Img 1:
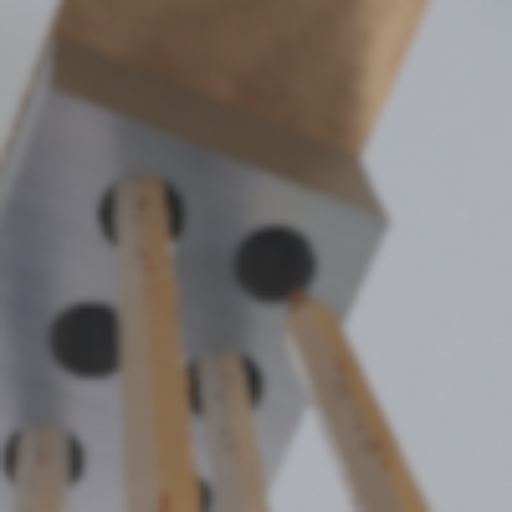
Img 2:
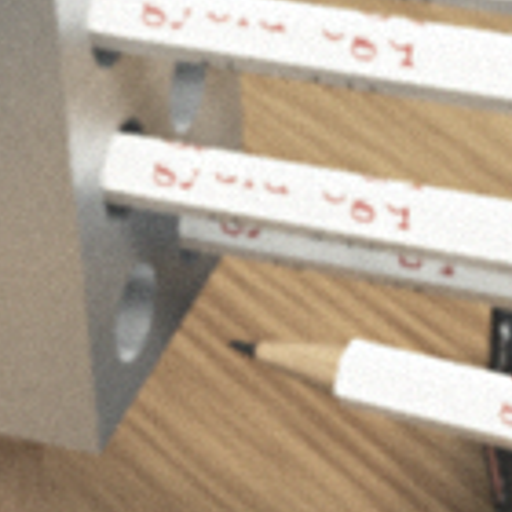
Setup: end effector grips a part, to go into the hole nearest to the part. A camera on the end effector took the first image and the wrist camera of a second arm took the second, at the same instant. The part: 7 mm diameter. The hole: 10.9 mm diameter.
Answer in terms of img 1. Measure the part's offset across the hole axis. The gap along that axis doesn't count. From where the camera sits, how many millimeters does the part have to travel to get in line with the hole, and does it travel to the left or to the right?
1.4 mm, to the left

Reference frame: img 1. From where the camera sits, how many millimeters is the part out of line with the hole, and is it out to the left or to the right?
1.4 mm, to the right

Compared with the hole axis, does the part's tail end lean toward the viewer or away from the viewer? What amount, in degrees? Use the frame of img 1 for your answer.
2° away

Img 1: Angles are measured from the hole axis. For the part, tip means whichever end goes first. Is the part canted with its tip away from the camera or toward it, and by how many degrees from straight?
Tip toward the camera, 2°

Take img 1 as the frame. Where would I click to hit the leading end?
(293, 288)

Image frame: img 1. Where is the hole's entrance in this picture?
(275, 264)

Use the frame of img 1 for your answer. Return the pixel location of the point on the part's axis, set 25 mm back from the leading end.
(328, 367)

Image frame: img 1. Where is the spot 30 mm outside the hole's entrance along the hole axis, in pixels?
(297, 349)

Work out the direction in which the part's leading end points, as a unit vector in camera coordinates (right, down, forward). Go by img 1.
[-0.23, -0.43, 0.87]

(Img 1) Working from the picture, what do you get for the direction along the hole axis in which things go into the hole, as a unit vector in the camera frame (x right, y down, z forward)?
[-0.18, -0.42, 0.89]

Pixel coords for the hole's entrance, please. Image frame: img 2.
(135, 311)

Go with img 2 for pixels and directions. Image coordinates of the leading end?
(230, 343)

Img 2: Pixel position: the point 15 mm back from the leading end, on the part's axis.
(361, 376)

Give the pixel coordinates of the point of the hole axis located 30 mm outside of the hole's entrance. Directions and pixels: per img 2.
(402, 364)

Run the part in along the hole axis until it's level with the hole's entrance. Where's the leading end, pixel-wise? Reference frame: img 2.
(133, 324)

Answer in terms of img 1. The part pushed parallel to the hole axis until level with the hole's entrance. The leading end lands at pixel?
(285, 259)
